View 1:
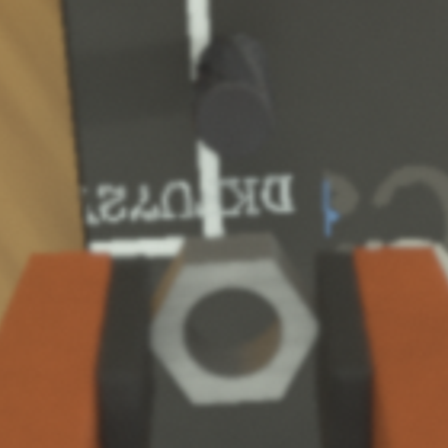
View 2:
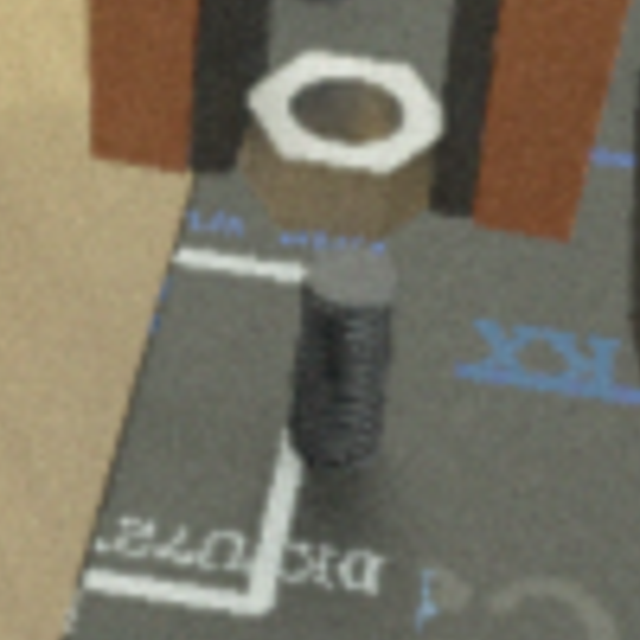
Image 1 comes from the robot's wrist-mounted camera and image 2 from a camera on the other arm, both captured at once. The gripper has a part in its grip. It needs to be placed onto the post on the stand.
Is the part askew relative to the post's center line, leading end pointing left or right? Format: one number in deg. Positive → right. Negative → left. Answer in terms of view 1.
0

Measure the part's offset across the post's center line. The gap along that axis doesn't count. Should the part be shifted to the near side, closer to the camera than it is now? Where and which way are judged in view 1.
Yes

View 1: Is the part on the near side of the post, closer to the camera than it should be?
No
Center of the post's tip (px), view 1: [233, 121]
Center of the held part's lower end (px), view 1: [231, 300]
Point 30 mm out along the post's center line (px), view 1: [236, 292]
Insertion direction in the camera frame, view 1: [-0.03, -0.37, 0.93]
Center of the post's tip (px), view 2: [351, 274]
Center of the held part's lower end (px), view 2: [339, 186]
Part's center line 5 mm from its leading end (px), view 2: [347, 111]
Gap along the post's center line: 12.6 mm
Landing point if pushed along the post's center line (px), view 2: [321, 363]
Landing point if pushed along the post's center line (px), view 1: [230, 229]
